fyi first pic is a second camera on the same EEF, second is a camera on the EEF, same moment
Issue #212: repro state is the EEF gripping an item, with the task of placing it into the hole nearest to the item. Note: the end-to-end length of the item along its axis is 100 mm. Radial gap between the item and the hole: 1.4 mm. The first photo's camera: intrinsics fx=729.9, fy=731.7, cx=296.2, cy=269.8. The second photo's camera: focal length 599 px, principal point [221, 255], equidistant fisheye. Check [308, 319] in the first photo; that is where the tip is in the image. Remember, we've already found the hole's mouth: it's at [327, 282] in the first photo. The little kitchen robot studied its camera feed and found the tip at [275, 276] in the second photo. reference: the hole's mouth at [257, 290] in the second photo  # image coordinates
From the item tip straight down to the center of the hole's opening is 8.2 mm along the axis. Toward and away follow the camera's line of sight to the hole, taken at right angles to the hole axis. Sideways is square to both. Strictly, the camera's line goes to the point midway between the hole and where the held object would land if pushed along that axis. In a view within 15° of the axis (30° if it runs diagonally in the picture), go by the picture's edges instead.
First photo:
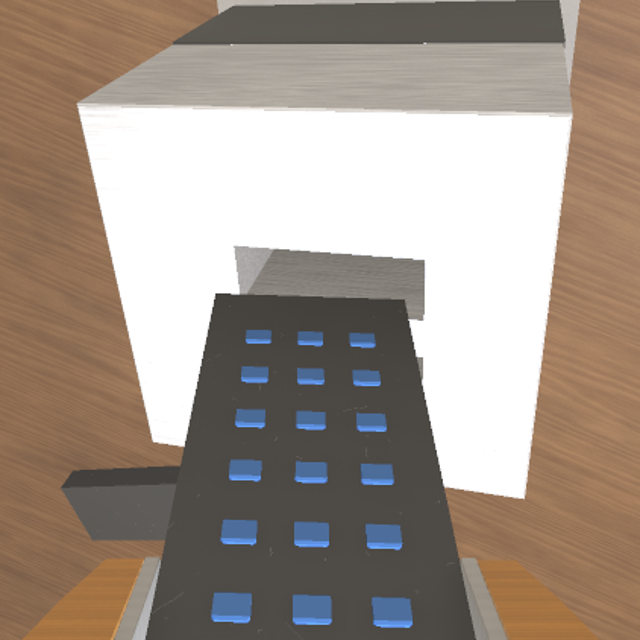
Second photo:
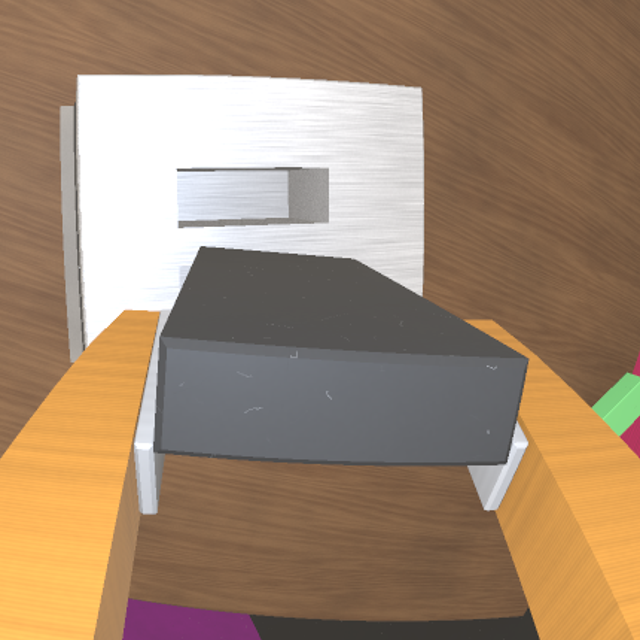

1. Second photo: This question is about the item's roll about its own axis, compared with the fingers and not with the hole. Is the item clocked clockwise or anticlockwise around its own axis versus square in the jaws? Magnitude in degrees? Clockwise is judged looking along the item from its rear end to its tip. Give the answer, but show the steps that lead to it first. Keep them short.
Across its tip, its midline runs from [202, 270] to [347, 282]
Square in the fingers, that would run from [202, 273] to [348, 279]
So it's rolled about 2° clockwise
Answer: clockwise, 2°
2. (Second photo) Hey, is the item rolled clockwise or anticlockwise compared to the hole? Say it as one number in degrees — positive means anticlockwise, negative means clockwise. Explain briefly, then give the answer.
Across its tip, its midline runs from [202, 270] to [347, 282]
Matched to the hole, that would run from [202, 277] to [348, 275]
So it's rolled about 6° clockwise
Answer: -6
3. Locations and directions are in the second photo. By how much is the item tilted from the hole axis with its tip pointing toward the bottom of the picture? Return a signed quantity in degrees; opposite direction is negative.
-7
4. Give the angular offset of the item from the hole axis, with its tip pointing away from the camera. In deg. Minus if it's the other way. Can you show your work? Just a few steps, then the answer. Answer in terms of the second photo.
Tip at [275, 276]
50 mm back along its center line: [297, 315]
If it were straight, that would be at [361, 312]
The difference has a component of 52.9 px nearer to the camera
At about 4.64 px/mm, that's 52.9 / 4.64 = 11.4 mm
Its rear end leans asin(11.4 / 50) = 13° that way, so its tip points further from the camera
Answer: 13
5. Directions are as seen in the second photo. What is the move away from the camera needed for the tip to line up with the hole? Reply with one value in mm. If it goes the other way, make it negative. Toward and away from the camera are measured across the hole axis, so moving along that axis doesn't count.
-0.1
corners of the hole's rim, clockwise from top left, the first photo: [233, 245], [425, 259], [424, 321], [240, 303]
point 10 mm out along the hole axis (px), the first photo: [317, 306]
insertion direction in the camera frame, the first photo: [0.27, -0.50, 0.82]
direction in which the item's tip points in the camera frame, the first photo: [0.01, -0.51, 0.86]
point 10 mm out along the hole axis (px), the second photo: [268, 296]
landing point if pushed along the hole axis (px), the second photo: [266, 272]
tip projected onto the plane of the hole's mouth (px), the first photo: [317, 299]
